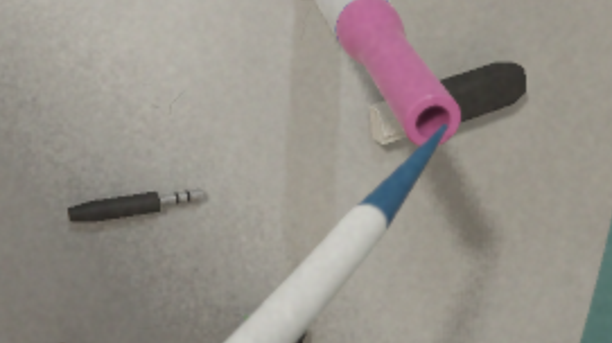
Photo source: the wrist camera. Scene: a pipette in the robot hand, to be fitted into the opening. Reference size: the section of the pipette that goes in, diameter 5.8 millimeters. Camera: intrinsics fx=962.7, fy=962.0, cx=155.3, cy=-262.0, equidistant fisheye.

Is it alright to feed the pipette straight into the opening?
No. Swing the pipette's rear end 32.1 degrees to the right, pivoting on its tip. Move the pipette 2 mm toward the bottom of the picture. Then guide it straight in.
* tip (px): (445, 126)
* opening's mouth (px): (433, 121)
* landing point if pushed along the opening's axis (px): (435, 112)
